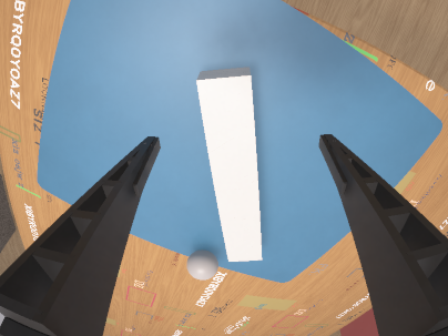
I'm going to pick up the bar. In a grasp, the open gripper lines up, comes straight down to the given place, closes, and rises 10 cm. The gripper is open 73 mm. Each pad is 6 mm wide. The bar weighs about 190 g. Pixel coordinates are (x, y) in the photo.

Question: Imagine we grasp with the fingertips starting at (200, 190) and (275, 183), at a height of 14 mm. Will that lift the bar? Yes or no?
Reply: Yes
